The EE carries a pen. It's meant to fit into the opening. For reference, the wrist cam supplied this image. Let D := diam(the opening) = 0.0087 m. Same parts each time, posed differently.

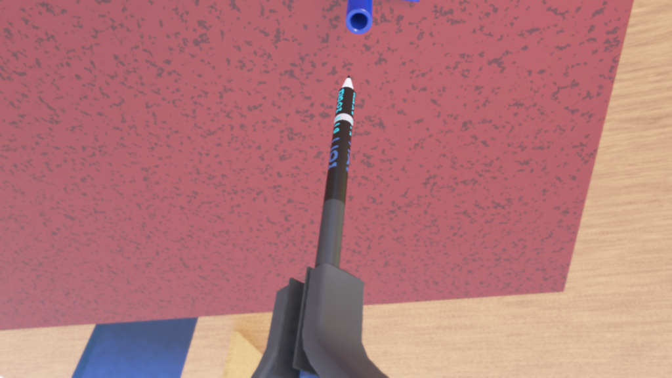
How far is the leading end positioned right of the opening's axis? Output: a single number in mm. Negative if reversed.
-3.1
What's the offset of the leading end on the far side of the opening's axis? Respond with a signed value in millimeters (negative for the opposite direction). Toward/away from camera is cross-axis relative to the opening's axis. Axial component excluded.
+4.2
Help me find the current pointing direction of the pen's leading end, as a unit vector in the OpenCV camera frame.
[0.09, -0.75, 0.66]
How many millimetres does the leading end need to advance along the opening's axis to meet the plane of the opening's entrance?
41.4 mm

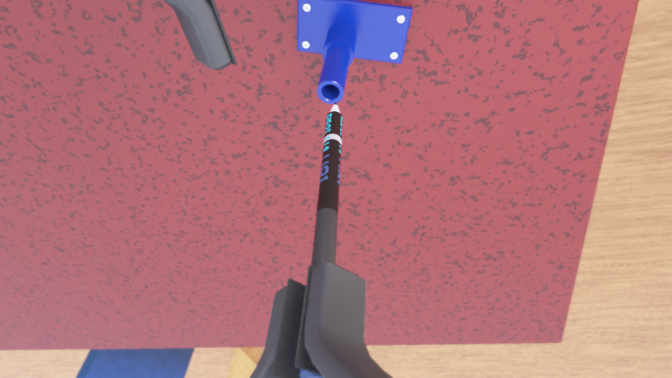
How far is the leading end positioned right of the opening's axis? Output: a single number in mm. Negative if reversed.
+3.4
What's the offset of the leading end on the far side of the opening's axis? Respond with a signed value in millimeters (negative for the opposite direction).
-2.5
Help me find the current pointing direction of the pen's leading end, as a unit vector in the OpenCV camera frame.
[0.04, -0.66, 0.75]
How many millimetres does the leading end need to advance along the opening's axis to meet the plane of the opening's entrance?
10.8 mm

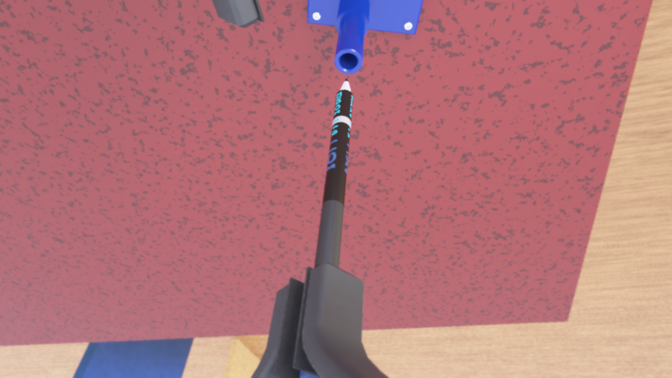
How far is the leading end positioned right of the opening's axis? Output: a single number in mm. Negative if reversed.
0.0
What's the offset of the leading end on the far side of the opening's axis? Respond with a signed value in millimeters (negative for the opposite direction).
0.0
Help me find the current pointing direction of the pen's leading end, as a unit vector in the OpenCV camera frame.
[0.08, -0.74, 0.67]
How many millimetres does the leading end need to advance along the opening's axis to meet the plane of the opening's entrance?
13.9 mm

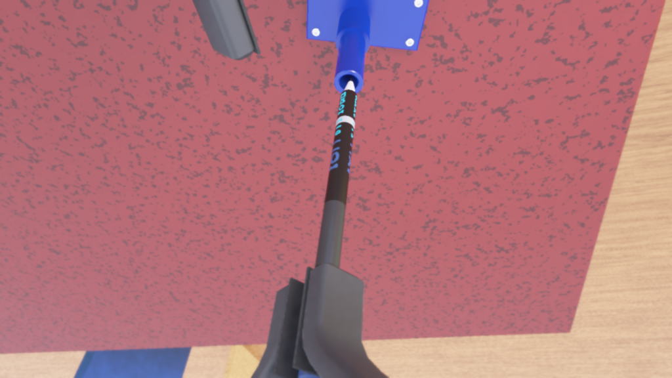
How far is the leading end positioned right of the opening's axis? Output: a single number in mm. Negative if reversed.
+1.0
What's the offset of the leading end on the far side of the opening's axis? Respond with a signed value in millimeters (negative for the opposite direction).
-3.6
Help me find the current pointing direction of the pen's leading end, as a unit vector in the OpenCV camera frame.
[0.10, -0.74, 0.67]
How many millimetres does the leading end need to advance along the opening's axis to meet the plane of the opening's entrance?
1.7 mm

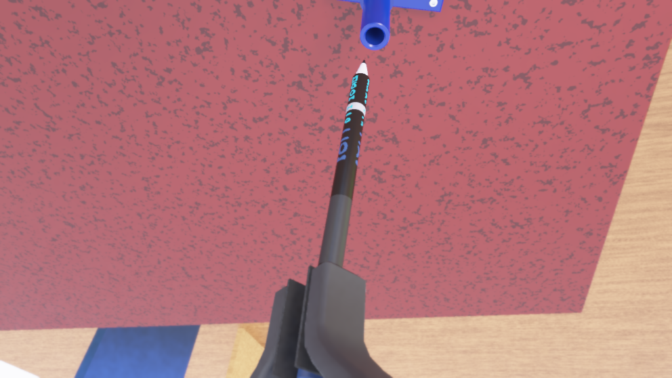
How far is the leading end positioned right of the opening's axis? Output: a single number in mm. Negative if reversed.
-3.8
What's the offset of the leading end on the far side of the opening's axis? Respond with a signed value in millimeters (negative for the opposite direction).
+1.7
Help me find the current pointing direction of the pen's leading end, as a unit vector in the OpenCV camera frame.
[0.14, -0.79, 0.60]
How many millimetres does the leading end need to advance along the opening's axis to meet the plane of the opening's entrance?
16.7 mm

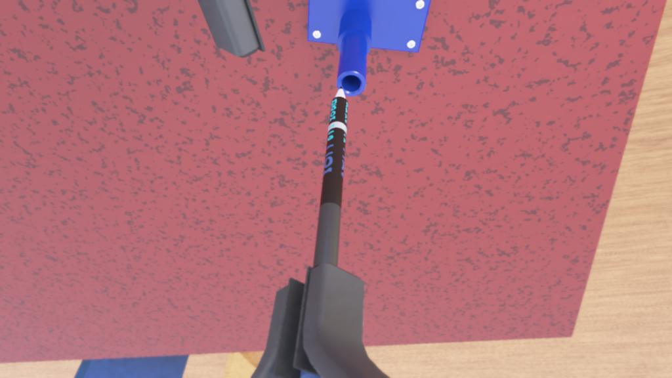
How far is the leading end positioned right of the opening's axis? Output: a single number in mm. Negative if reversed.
-4.4
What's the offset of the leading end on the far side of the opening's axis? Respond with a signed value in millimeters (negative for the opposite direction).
+1.6
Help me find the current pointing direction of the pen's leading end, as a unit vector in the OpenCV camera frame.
[0.06, -0.71, 0.70]
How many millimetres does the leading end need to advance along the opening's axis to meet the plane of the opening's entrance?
0.2 mm
